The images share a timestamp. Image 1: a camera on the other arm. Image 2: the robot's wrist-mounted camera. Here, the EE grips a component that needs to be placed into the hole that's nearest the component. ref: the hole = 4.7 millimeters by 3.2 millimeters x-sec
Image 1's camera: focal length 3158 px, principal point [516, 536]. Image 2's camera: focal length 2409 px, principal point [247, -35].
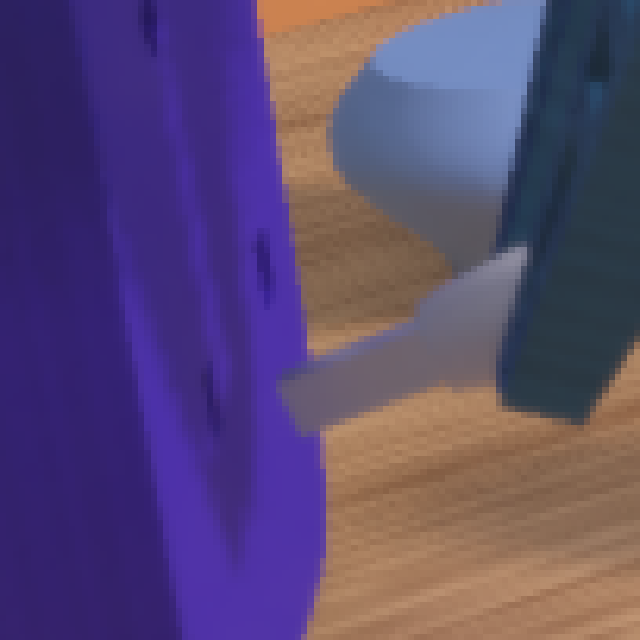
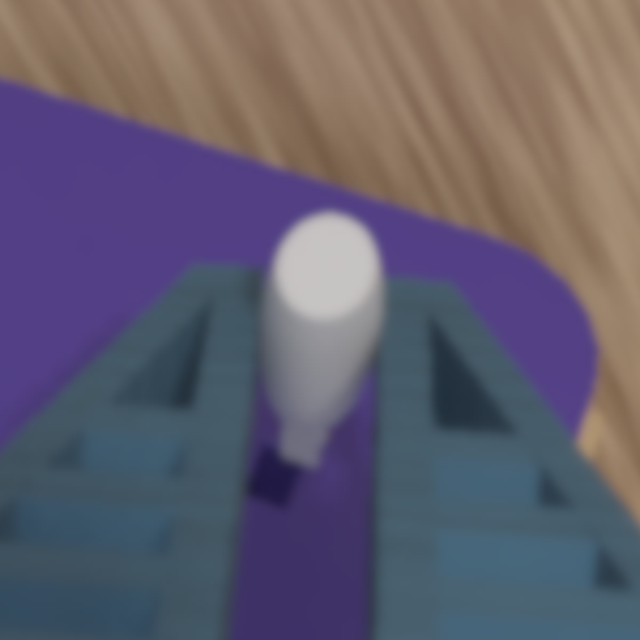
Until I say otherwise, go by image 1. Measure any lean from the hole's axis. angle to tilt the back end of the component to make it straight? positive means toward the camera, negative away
-7°
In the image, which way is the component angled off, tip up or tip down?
Tip down
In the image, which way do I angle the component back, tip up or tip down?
Tip up
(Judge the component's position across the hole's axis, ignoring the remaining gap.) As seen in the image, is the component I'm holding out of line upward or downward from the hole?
downward
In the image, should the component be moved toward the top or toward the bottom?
Top
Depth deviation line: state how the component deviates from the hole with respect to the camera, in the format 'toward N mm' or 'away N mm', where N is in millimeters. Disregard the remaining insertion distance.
toward 1.6 mm
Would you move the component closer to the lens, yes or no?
No
